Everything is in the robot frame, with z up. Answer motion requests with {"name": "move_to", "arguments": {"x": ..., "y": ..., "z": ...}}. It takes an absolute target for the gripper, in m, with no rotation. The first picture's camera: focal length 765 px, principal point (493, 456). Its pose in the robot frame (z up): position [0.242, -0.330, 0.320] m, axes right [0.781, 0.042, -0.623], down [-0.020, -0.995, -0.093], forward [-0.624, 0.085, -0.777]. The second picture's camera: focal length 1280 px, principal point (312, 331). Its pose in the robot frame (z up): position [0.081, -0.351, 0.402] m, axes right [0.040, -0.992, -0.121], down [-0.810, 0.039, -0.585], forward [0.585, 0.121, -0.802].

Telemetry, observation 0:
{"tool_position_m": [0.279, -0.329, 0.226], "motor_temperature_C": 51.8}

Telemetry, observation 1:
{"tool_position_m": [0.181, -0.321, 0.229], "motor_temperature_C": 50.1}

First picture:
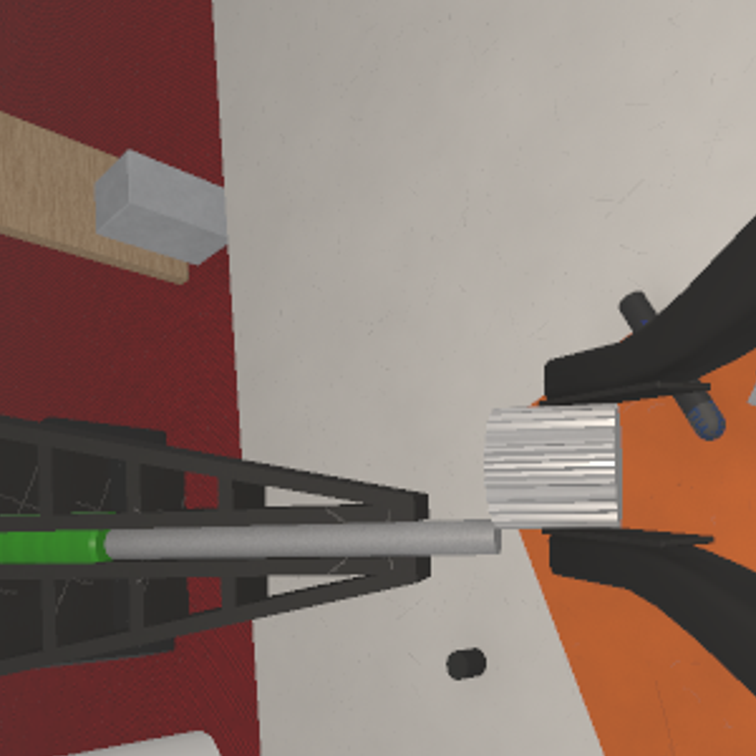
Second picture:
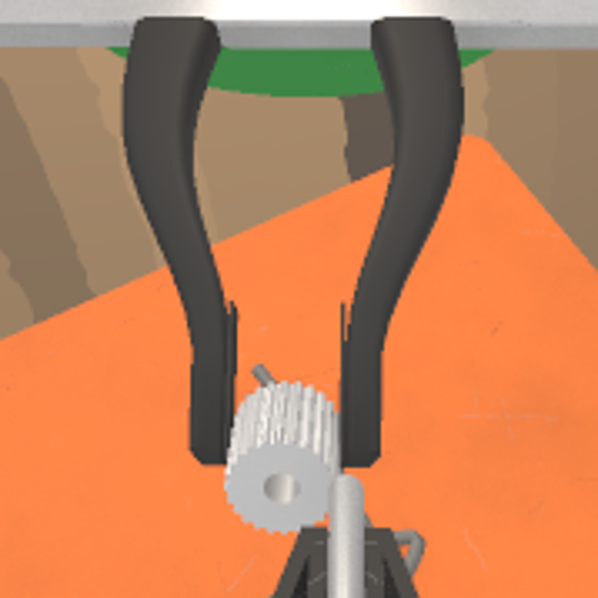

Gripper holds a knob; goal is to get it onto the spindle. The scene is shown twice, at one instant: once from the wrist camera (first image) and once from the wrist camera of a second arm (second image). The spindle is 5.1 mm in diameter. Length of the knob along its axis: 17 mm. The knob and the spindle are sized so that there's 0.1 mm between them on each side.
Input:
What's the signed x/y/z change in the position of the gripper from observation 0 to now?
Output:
[-0.098, 0.008, 0.003]

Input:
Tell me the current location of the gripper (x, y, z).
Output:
[0.181, -0.321, 0.229]
